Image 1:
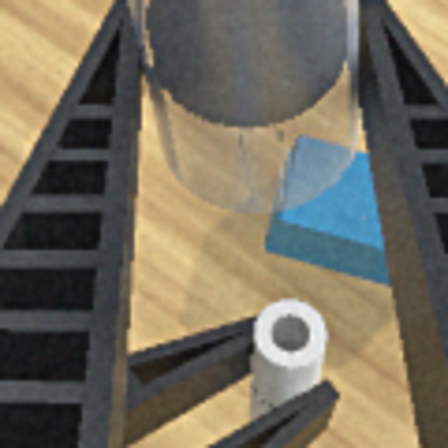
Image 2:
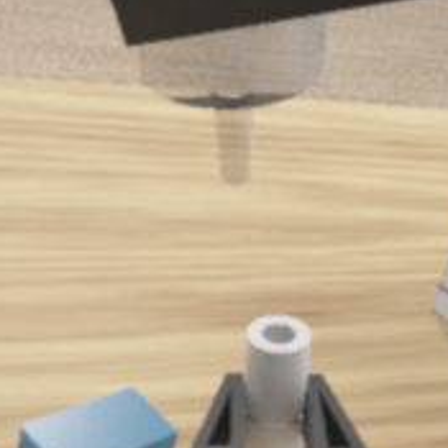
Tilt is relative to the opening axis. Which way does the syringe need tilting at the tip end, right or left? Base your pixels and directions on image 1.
Left
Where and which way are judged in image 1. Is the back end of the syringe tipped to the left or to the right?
left
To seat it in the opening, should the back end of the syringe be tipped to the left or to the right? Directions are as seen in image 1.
right
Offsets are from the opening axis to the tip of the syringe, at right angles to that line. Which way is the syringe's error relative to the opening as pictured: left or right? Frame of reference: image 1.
Left
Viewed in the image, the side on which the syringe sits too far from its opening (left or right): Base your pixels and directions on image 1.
Left
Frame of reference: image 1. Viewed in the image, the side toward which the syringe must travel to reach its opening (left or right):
Right
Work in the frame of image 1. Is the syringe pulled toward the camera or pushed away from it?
pushed
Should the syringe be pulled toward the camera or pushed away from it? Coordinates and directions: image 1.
pulled
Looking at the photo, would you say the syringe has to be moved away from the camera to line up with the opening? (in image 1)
No
